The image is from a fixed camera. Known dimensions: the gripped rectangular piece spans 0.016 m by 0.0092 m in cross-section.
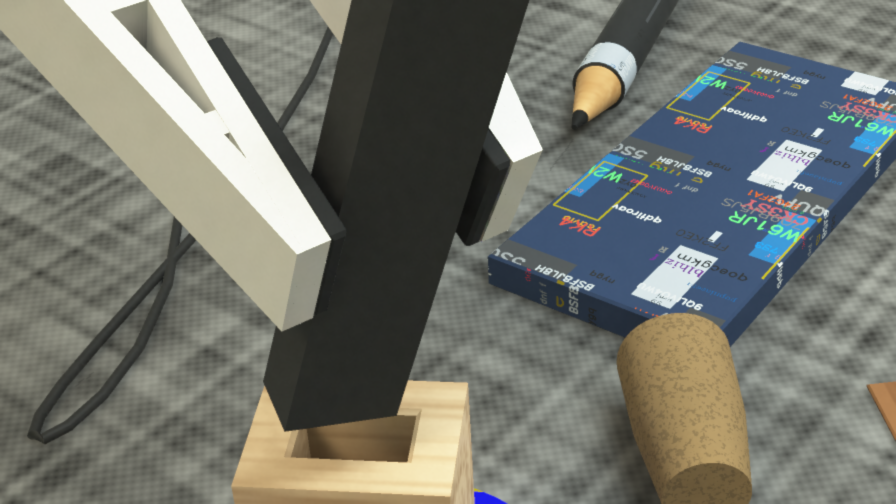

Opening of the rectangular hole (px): (354, 432)
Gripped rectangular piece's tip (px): (329, 400)
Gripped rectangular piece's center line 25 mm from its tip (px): (368, 259)
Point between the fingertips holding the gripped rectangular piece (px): (411, 241)
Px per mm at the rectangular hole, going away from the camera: 4.8
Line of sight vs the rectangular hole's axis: 48°
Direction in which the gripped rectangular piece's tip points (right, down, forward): [-0.24, 0.76, 0.61]

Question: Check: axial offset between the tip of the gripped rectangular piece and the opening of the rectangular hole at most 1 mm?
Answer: No
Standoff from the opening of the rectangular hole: 11 mm
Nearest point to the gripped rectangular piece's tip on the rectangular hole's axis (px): (346, 370)
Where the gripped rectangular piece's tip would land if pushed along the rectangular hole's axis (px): (337, 462)

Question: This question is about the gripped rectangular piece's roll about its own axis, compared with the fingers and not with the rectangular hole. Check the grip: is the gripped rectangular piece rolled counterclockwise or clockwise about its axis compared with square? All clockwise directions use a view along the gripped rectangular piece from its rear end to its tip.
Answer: Clockwise

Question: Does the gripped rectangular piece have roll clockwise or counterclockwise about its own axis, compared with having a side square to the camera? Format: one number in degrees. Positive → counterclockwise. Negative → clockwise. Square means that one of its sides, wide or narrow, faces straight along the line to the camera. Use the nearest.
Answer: 31

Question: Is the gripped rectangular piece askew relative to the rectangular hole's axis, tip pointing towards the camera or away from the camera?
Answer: Away

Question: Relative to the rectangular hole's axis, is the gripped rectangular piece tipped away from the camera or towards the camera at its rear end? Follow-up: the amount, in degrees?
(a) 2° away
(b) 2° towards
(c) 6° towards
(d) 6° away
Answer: c

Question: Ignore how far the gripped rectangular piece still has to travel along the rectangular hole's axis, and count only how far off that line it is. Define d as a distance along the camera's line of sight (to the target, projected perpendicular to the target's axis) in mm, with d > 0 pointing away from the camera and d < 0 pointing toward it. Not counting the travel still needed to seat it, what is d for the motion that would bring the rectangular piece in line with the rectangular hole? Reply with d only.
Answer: 6

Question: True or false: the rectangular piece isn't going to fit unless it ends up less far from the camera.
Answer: False

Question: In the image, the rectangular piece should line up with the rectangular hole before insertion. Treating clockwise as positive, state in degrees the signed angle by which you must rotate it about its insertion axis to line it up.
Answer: +30°

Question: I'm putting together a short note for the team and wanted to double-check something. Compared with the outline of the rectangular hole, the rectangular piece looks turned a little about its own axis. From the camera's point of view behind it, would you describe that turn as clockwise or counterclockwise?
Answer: Counterclockwise

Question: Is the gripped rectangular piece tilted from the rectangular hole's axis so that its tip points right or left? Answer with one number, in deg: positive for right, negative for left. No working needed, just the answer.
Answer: -16
